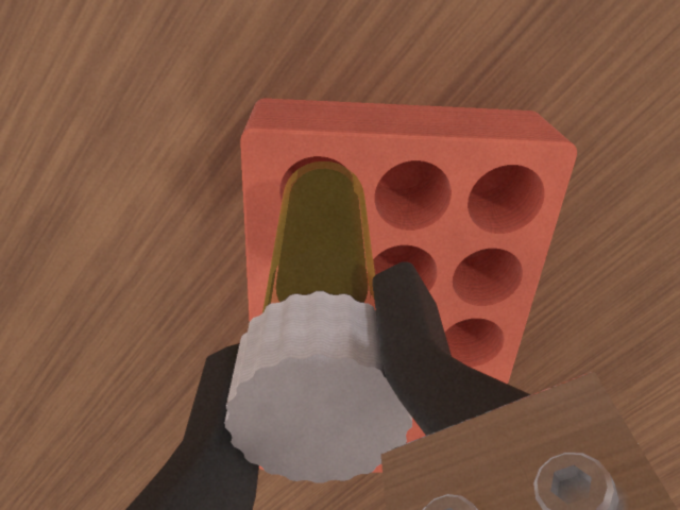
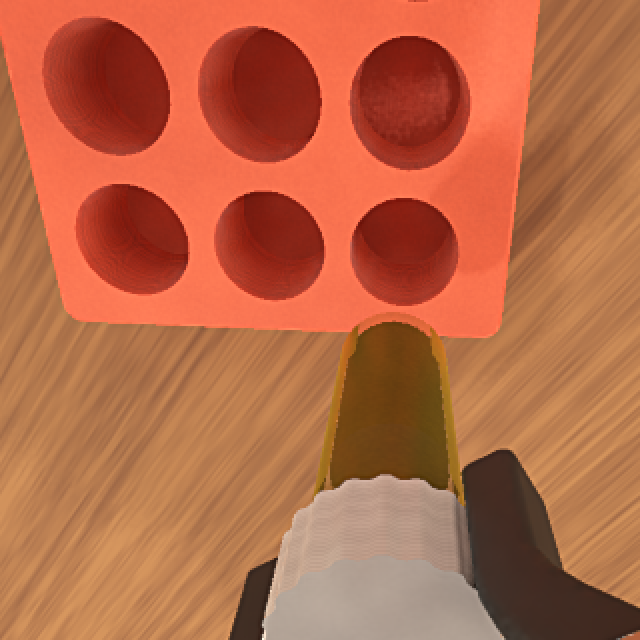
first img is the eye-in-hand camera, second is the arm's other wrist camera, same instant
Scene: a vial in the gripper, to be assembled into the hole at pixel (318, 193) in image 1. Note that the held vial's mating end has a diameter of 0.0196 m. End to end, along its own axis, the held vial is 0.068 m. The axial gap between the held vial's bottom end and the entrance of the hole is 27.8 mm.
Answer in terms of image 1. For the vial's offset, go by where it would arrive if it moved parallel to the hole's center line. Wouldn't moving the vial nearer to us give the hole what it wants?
No
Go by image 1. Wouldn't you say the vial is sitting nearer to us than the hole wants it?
Yes
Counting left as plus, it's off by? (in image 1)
-2 mm
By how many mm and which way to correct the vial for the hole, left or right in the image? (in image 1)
2 mm left
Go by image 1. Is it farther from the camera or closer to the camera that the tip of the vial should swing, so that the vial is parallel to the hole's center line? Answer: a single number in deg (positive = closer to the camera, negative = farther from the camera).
0
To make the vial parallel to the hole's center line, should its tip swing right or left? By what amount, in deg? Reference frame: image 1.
0°
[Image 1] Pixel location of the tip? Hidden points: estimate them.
[324, 197]
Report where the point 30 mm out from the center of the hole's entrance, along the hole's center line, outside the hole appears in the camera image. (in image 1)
[316, 244]
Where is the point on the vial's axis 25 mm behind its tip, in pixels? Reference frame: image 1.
[322, 251]
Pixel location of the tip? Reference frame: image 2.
[393, 359]
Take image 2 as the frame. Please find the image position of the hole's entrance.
[404, 254]
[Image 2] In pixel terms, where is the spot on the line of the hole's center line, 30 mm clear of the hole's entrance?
[404, 304]
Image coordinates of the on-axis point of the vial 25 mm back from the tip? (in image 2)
[391, 428]
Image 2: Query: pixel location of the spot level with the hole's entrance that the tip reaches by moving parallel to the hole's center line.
[395, 306]
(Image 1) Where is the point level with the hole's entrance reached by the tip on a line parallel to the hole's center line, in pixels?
[324, 155]
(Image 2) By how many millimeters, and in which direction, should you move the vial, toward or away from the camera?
12 mm toward the camera
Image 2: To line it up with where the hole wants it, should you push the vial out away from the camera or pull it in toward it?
Pull in
